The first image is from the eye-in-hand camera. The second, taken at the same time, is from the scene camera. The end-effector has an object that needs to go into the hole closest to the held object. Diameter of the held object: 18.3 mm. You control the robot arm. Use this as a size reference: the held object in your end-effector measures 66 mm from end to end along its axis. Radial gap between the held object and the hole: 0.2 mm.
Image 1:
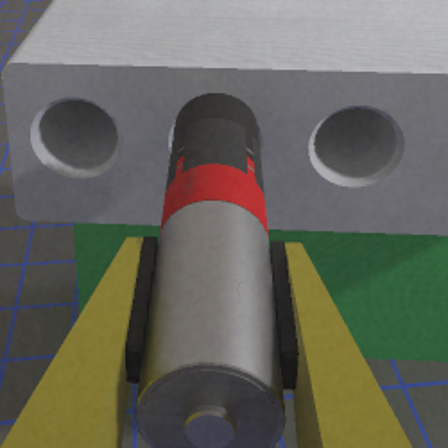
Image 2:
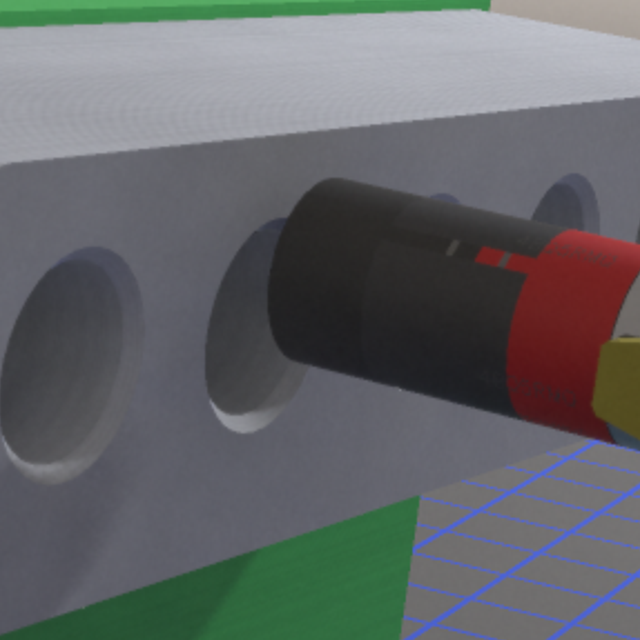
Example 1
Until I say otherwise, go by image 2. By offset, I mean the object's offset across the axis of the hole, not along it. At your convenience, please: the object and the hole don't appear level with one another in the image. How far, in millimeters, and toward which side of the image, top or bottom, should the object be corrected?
Toward the bottom, 6.4 mm
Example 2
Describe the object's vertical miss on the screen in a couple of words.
Too far up
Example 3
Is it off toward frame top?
Yes
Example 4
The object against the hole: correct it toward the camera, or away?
away
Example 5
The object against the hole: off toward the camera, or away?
toward the camera
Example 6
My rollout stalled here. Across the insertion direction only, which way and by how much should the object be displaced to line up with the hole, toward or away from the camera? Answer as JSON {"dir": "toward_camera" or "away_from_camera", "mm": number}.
{"dir": "away_from_camera", "mm": 1.4}
